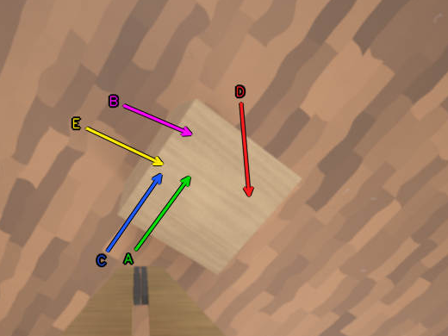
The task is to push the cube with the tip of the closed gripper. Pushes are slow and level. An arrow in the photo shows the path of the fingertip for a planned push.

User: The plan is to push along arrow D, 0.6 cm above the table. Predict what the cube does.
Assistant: It slides, and turns clockwise by about 25° (seen from above).
